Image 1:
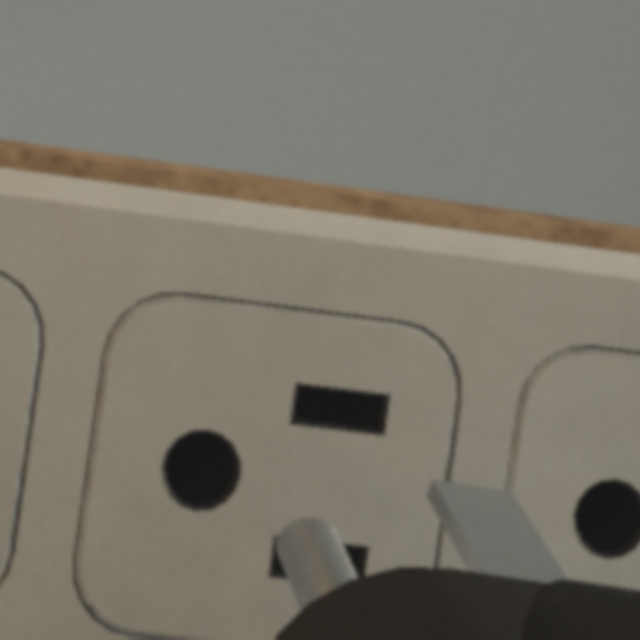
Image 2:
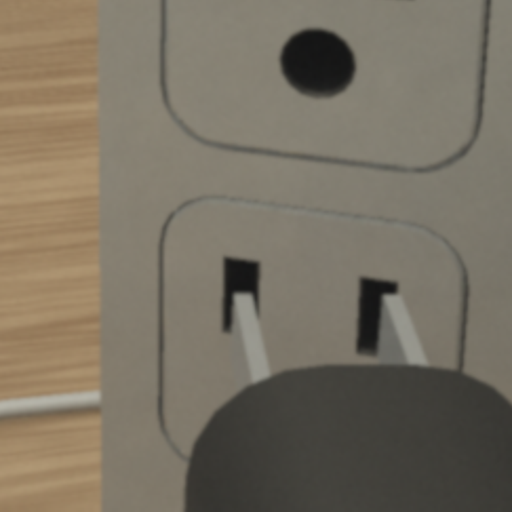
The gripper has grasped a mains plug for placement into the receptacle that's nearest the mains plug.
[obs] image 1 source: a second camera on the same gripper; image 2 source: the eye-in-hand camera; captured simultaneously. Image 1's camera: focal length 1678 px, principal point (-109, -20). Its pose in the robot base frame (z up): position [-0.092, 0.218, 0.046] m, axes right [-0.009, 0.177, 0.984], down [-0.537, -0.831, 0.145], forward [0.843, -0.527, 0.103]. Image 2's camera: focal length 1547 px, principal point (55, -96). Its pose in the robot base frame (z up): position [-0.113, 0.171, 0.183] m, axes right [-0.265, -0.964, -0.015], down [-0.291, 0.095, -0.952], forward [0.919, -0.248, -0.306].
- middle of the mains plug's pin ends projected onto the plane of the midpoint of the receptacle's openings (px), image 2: (327, 308)
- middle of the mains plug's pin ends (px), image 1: (379, 550)
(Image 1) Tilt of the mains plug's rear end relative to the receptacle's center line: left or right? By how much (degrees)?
left, 4°
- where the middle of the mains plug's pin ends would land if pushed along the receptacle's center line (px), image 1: (329, 507)
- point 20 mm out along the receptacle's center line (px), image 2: (268, 490)
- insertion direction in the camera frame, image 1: [-0.10, 0.00, 0.99]
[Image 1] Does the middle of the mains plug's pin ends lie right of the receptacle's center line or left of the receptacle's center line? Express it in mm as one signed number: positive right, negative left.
5.0
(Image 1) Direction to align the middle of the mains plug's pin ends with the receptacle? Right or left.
left
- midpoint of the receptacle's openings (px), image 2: (306, 355)
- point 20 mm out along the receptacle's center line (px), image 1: (362, 561)
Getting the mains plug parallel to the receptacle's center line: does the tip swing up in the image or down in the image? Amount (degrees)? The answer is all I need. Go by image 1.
down, 18°
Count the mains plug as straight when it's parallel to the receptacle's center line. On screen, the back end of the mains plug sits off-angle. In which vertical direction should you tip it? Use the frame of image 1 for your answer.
Up
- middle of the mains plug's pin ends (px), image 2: (310, 373)
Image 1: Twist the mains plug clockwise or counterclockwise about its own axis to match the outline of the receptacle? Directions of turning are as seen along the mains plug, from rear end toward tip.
counterclockwise
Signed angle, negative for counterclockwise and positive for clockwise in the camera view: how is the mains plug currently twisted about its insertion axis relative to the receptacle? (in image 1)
2°
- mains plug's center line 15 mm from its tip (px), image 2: (342, 492)
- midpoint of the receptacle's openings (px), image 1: (270, 478)
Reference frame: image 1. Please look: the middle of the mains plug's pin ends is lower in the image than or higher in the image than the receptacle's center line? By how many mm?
lower, 2.6 mm
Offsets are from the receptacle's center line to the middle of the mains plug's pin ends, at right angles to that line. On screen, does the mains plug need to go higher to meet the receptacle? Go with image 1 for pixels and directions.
Yes
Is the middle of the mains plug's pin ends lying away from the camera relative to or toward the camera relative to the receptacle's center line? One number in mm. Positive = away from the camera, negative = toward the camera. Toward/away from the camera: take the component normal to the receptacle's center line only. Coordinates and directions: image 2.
-5.6
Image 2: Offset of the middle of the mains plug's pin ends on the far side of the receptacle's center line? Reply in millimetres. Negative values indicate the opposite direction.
-5.6
